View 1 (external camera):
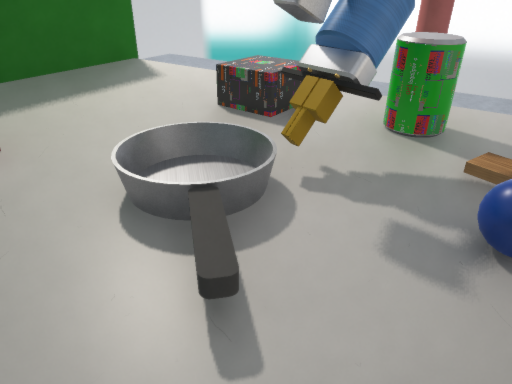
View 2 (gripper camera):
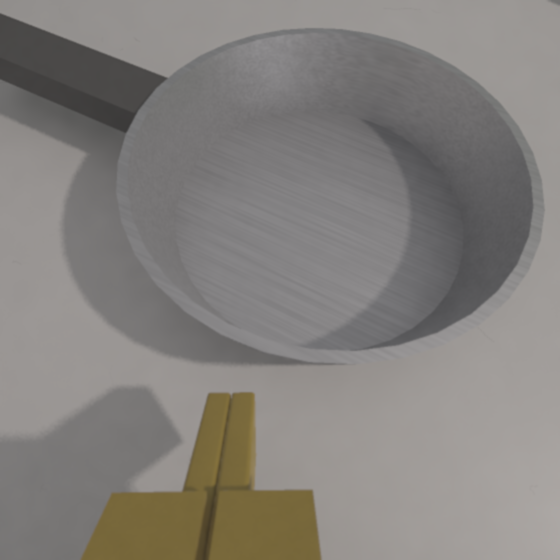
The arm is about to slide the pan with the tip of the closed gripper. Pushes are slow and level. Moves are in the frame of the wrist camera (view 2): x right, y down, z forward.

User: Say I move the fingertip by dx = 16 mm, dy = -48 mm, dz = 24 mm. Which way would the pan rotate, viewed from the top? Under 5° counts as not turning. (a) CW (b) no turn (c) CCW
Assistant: b

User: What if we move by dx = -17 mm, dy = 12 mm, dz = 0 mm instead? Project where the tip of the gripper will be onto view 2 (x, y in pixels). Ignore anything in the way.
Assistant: (165, 473)
